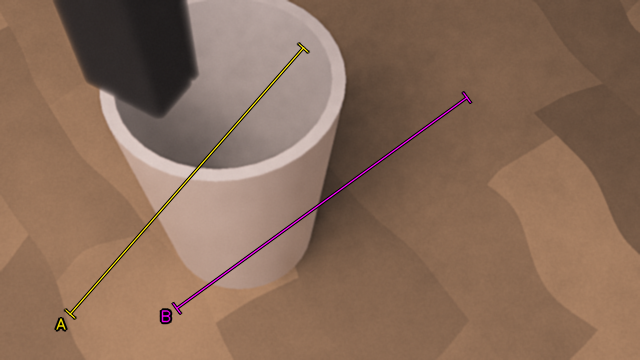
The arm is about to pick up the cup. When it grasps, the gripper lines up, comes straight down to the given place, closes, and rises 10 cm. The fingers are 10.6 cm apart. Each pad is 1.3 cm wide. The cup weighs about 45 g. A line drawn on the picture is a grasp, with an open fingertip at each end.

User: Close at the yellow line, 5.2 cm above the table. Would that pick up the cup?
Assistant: Yes
